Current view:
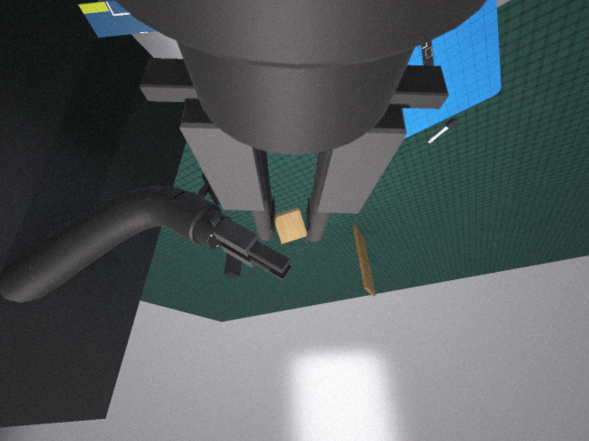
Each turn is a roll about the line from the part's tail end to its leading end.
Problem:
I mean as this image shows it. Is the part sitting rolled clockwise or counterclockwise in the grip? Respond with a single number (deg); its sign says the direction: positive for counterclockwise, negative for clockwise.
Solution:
19

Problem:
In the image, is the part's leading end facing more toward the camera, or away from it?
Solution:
away

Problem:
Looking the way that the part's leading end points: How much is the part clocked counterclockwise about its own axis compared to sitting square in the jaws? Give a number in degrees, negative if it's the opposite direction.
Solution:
19

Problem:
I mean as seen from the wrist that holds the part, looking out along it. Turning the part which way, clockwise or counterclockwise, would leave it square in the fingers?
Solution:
clockwise

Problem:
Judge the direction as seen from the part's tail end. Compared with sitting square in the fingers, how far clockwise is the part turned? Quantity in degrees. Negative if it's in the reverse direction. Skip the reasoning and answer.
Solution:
-19
